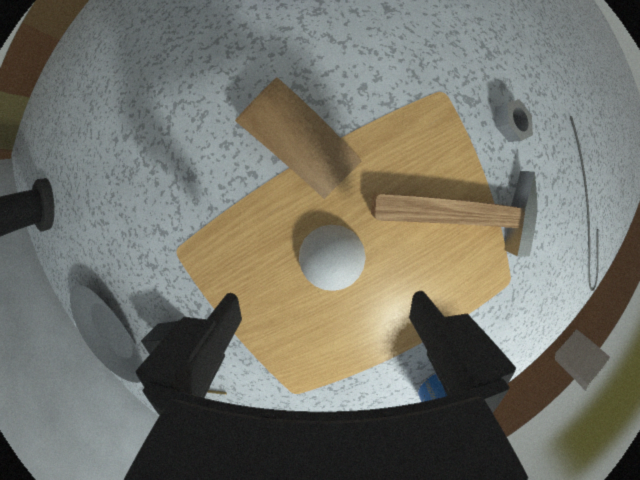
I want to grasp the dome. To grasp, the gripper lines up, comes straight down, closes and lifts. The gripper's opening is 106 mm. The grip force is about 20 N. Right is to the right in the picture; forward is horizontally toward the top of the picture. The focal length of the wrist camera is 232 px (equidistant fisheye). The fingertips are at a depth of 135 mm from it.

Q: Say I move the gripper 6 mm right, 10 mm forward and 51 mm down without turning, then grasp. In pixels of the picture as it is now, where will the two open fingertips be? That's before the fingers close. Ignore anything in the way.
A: [266, 264] and [397, 262]

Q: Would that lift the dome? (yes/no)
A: no

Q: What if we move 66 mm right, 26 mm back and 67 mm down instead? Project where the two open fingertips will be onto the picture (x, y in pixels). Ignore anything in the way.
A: [339, 296] and [443, 290]

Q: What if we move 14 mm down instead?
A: [247, 297] and [403, 295]

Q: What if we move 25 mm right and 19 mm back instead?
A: [282, 333] and [437, 325]

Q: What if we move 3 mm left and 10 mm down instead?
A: [241, 299] and [400, 298]

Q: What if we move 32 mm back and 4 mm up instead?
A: [247, 349] and [402, 348]

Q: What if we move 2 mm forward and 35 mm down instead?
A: [255, 281] and [394, 280]
